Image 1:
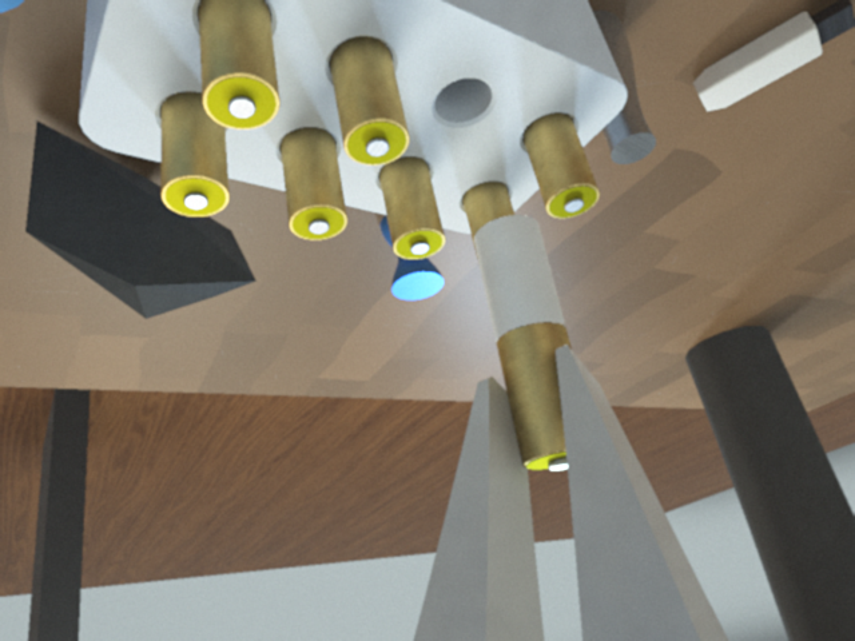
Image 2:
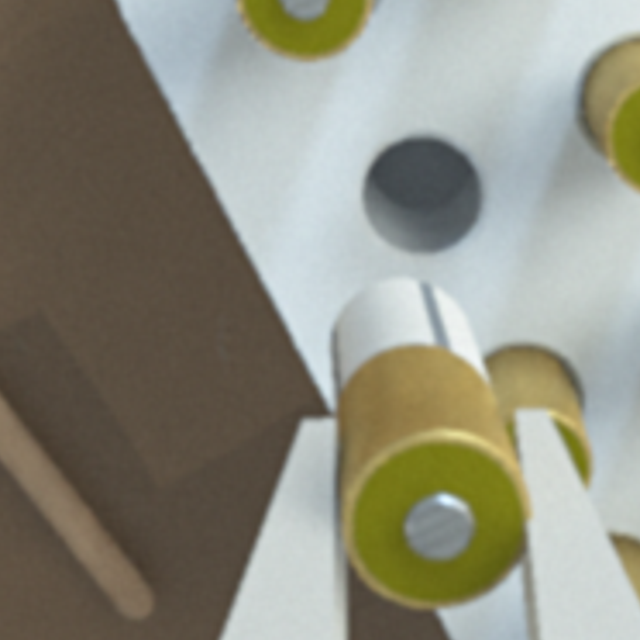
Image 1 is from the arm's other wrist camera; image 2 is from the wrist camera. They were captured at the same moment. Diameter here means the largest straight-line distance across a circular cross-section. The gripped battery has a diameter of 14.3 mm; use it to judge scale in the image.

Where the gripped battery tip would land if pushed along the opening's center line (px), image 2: (399, 240)
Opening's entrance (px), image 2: (422, 197)
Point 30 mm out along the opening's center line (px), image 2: (426, 259)
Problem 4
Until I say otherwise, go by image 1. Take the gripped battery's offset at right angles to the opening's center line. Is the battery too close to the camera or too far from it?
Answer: Too close
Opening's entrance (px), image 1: (464, 103)
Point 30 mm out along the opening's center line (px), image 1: (490, 197)
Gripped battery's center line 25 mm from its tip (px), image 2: (416, 422)
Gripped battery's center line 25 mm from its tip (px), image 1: (531, 338)
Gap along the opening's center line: 44 mm
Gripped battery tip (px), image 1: (506, 232)
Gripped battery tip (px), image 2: (400, 347)
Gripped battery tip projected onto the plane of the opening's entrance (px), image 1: (463, 85)
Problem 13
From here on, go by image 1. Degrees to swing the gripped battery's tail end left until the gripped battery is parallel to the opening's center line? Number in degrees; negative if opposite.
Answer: -2.3
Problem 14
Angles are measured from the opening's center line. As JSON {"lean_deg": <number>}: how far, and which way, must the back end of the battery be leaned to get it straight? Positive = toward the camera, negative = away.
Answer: {"lean_deg": 2.9}
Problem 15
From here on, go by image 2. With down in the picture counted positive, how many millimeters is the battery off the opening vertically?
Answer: 5 mm
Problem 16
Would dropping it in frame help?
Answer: No
